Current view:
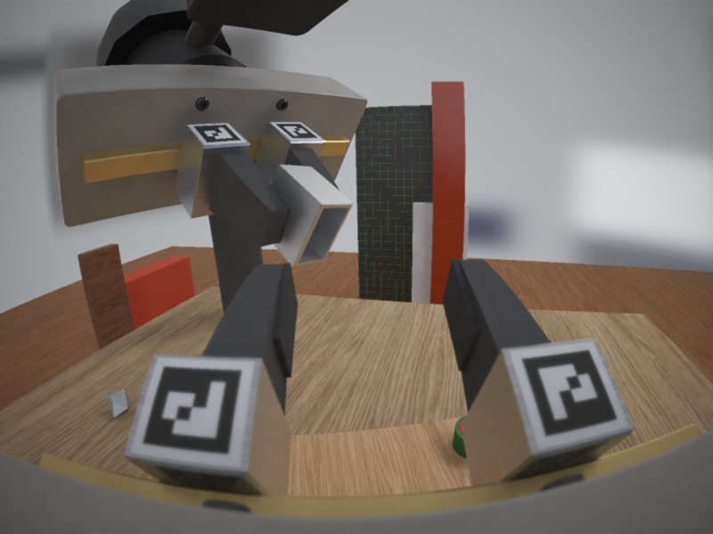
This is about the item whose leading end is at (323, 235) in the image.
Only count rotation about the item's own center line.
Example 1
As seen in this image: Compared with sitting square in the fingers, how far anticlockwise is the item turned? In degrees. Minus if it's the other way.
-7

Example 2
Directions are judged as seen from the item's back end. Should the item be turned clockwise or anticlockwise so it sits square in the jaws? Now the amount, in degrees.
Clockwise, 7°
